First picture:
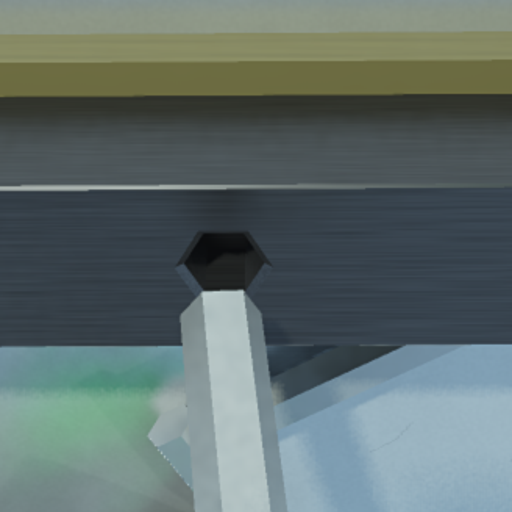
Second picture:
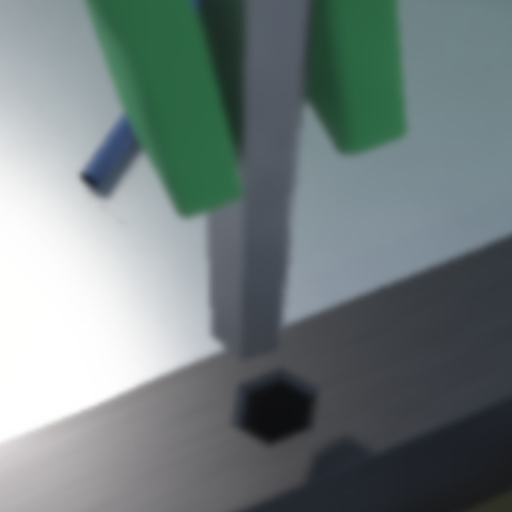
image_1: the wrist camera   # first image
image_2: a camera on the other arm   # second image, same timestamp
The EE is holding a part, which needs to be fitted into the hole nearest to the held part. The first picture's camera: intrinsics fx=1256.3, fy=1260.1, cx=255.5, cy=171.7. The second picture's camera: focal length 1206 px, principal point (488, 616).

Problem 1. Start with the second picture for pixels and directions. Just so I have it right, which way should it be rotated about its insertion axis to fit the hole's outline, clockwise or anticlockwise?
Anticlockwise
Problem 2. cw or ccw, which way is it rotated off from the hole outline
cw
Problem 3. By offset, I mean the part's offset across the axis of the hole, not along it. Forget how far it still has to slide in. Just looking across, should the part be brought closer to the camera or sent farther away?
closer
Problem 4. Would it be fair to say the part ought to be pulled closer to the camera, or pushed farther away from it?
pulled
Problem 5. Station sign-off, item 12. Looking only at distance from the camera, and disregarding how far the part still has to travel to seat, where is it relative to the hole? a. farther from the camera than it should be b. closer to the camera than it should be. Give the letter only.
a
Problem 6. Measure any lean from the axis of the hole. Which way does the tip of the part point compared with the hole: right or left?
Left
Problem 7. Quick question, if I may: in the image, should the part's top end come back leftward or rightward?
It should come back 8° leftward.
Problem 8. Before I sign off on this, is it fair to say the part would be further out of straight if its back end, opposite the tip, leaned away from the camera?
No
